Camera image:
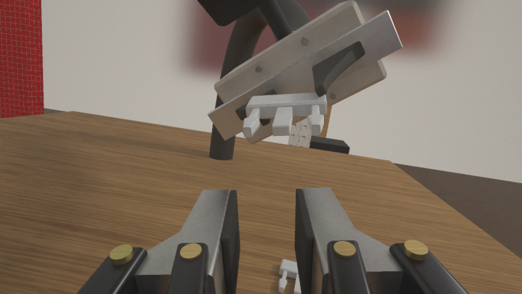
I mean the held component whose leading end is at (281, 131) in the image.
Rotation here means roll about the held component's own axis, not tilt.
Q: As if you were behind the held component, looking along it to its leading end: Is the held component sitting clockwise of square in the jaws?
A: no
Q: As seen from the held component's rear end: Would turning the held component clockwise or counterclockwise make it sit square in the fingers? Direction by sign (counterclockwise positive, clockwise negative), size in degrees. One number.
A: -25
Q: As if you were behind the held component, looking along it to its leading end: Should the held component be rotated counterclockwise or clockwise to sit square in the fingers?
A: clockwise
